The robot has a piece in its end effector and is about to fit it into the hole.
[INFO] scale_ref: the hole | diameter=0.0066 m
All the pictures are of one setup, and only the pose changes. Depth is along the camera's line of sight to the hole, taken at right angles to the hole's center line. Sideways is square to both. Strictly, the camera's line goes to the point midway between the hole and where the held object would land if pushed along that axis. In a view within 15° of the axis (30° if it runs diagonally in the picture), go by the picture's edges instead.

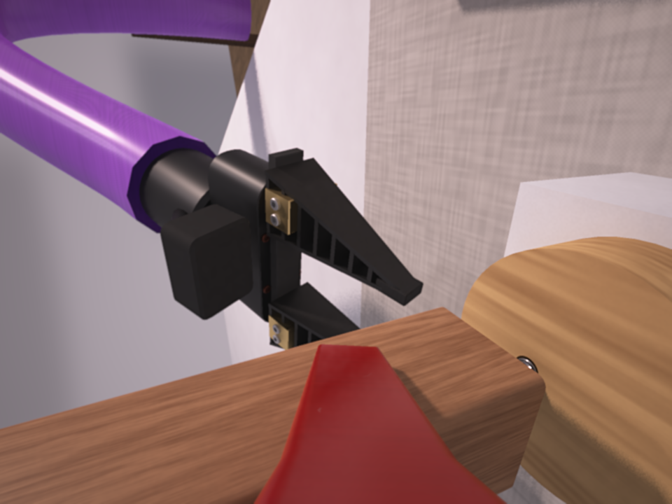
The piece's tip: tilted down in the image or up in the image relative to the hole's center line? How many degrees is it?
Down, 1 degree
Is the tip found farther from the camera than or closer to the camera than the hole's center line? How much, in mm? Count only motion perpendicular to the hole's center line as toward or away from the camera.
Closer, 0.2 mm
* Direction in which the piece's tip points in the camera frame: [0.90, -0.12, 0.42]
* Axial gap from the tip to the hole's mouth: 0.2 mm

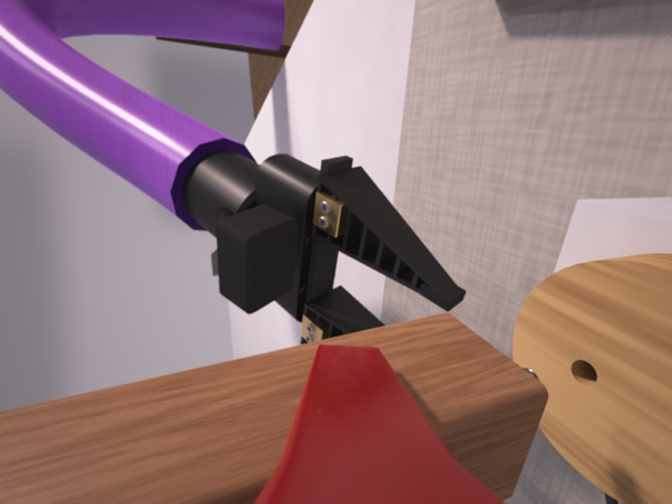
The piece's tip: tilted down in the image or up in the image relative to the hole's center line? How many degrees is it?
0 degrees
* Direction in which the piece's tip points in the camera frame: [0.91, -0.08, 0.41]
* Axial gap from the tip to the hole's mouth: 19.2 mm

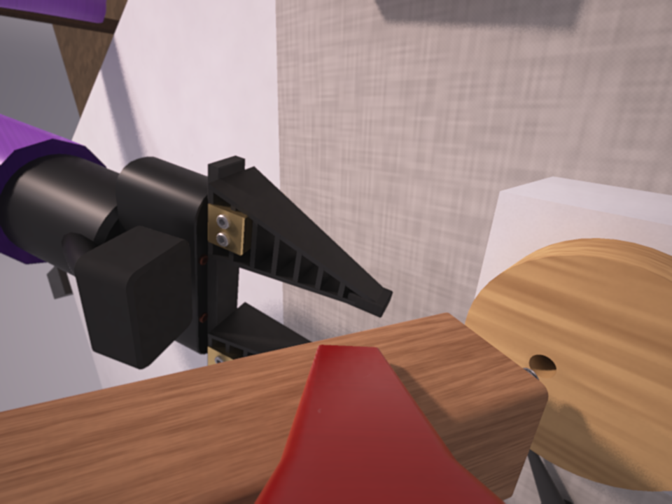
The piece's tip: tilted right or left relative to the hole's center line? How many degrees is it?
Right, 21 degrees
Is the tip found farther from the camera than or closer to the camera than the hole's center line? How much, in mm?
Closer, 1.8 mm
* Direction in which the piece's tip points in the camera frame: [0.91, -0.08, 0.41]
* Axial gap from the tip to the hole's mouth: 11.1 mm

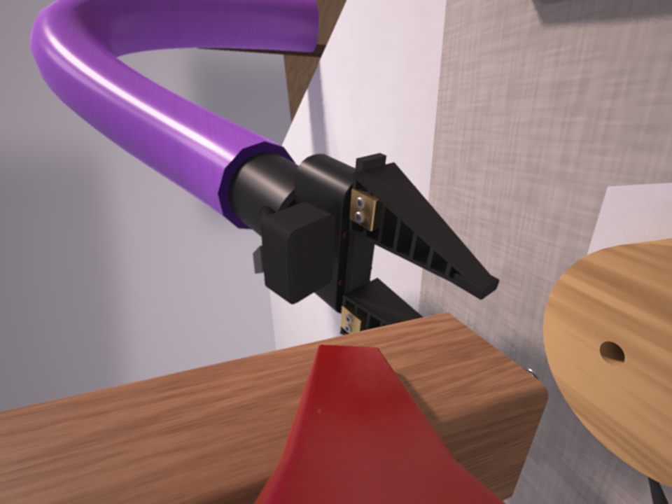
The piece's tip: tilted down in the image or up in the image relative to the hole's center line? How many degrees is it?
Up, 2 degrees
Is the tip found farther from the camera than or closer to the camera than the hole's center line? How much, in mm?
Closer, 1.0 mm
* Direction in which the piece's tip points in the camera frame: [0.91, -0.08, 0.41]
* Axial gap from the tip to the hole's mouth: 30.1 mm

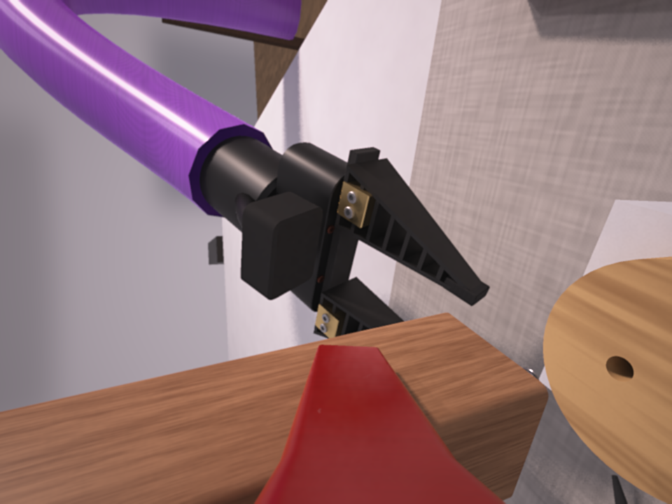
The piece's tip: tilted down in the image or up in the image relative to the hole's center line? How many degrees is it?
Up, 2 degrees
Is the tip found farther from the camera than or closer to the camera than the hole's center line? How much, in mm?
Farther, 2.6 mm
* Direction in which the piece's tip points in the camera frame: [0.91, -0.08, 0.41]
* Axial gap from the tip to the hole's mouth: 29.9 mm
